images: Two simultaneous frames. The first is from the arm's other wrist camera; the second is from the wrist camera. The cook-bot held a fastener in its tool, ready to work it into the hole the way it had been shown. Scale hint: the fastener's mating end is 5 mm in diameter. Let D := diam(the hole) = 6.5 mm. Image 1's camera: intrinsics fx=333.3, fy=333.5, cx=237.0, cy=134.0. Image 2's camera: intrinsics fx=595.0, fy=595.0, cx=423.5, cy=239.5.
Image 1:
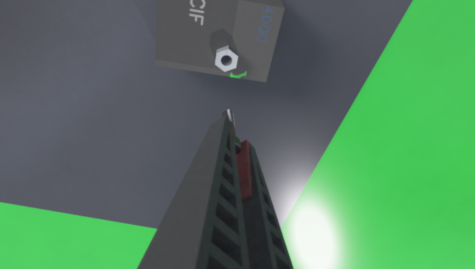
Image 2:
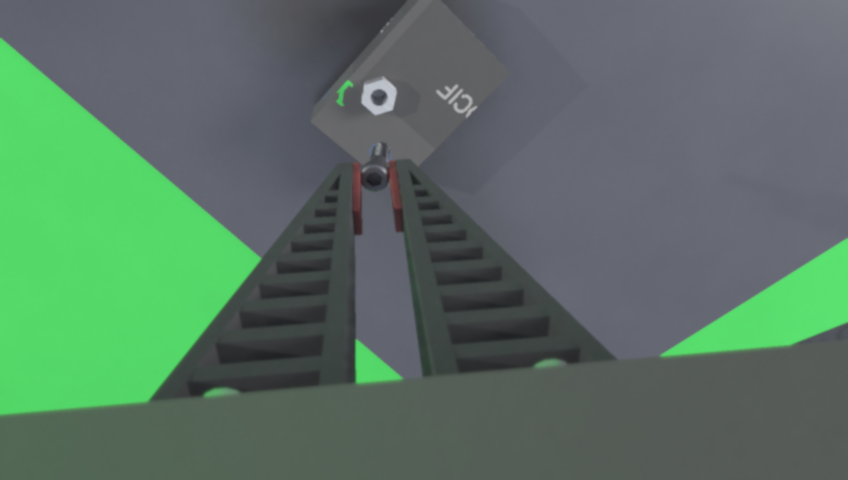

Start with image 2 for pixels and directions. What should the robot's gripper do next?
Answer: Swing the fastener's rear end 7° right, pivoting on its tip. Move the fastener 1 mm right. Then guide it straight in.
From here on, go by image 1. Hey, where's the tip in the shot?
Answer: (227, 113)
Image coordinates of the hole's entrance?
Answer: (226, 60)
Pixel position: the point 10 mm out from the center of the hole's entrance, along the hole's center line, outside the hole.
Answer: (226, 68)
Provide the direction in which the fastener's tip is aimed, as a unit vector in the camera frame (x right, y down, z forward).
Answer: [-0.08, -0.67, 0.74]
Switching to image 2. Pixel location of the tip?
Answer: (381, 149)
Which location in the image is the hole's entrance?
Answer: (379, 97)
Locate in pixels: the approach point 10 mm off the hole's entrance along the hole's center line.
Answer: (380, 105)
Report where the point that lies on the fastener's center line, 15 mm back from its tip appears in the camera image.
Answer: (376, 168)
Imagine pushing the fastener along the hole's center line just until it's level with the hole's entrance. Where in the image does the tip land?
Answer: (376, 98)
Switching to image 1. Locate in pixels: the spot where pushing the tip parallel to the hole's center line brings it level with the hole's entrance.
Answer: (228, 61)
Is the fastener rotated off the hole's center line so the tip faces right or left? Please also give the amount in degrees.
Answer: Unclear from this view: somewhere between 12° left and 20° right. I'd look again from closer, or from another side.
